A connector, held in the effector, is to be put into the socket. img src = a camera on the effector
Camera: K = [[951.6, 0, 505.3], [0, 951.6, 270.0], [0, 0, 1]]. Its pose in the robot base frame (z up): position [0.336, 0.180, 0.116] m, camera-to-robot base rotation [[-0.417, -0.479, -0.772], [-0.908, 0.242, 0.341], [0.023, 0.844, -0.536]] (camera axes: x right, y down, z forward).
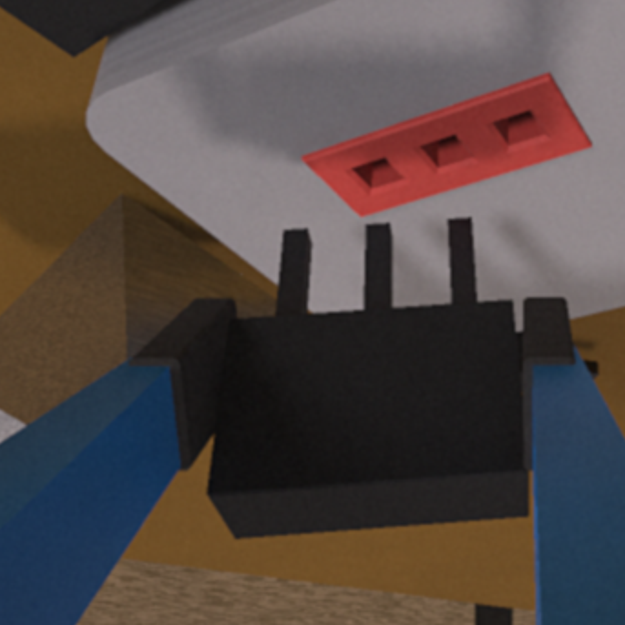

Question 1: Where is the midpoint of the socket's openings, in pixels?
(446, 155)
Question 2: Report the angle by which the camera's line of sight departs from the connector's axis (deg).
50 deg
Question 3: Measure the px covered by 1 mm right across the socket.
6.6
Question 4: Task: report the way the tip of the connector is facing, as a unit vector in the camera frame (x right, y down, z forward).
[-0.07, -0.79, 0.61]
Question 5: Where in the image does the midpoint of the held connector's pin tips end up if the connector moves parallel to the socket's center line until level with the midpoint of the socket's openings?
(382, 172)
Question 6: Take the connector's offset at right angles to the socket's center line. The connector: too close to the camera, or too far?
Too far
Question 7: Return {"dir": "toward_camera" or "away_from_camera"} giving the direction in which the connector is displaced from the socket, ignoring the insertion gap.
{"dir": "away_from_camera"}
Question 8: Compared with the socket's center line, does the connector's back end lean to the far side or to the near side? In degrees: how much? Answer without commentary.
Near side, 6 deg
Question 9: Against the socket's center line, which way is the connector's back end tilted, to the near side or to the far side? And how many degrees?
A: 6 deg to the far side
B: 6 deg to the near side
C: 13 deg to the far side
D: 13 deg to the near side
B
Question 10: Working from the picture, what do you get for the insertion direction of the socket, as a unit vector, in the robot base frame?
[0.00, 0.00, -1.00]
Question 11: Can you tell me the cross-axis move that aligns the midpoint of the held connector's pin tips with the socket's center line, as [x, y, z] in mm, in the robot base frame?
[-0.6, -10.7, 0.0]
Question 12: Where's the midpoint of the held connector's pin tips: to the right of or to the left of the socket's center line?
Left
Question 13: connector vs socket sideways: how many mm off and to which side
9.5 mm, left
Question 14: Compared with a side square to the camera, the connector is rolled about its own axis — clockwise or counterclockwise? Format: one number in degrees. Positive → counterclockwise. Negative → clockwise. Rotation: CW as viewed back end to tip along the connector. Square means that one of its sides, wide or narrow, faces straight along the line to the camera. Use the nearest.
8
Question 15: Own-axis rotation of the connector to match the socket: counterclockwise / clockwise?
Counterclockwise
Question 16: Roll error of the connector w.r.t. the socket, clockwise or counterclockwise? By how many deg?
Clockwise, 24 deg
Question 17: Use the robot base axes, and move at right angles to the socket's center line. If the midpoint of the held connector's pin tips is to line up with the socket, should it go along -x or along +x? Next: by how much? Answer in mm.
-x, 0.6 mm
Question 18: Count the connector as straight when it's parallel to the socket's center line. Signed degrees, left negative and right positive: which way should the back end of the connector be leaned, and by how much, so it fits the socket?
-2°
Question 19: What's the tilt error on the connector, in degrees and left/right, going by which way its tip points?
2° left
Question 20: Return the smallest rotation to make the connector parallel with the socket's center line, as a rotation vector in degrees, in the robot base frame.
[-5, -4, 0]
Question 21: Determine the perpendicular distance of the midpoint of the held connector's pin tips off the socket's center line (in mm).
10.7 mm
